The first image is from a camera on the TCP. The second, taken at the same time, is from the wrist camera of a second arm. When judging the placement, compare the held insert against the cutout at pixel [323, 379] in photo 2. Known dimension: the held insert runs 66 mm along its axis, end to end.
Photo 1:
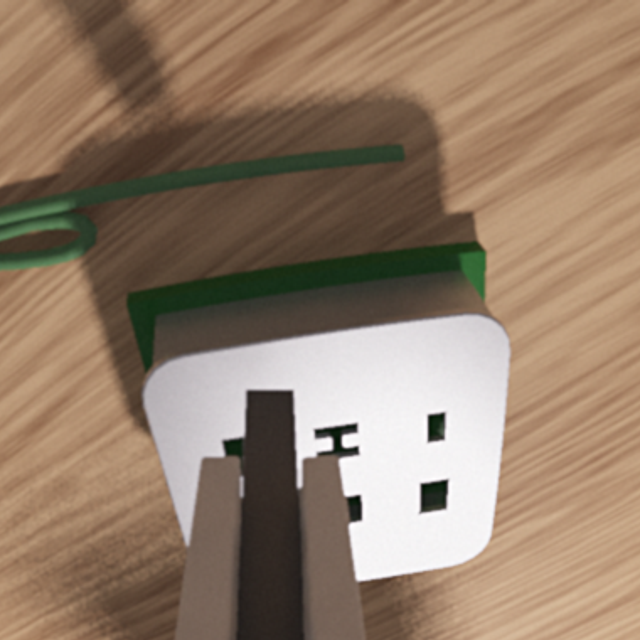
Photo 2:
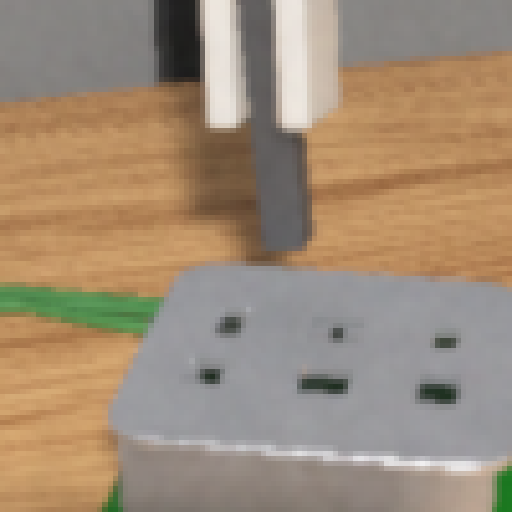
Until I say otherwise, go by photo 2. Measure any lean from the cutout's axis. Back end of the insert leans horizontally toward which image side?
Left
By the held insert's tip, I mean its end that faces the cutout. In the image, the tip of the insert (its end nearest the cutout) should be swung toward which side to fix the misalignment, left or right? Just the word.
left
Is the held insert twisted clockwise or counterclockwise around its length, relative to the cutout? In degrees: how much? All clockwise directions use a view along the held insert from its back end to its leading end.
Clockwise, 7.0 deg
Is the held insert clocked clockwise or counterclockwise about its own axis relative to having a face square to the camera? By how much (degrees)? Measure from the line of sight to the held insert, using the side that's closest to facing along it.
Unclear from this view: probably between 61.0 deg clockwise and 10.0 deg clockwise. A closer look or another angle would help.
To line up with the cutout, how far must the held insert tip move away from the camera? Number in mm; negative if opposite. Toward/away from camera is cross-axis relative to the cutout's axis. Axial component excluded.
-38
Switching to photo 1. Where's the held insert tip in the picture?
(270, 407)
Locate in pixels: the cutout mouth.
(342, 510)
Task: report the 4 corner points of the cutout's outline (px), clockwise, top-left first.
(320, 499), (362, 492), (364, 522), (323, 528)
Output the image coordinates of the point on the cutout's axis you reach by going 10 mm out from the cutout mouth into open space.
(350, 545)
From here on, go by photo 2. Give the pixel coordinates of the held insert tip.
(289, 242)
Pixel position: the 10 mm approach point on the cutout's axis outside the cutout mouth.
(324, 328)
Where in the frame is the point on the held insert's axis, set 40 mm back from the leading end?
(269, 43)
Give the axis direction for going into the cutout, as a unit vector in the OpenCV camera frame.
[0.01, 0.91, 0.42]
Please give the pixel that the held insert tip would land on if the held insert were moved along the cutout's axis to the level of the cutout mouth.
(289, 283)
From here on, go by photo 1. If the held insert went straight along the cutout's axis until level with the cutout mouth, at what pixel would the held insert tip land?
(265, 378)
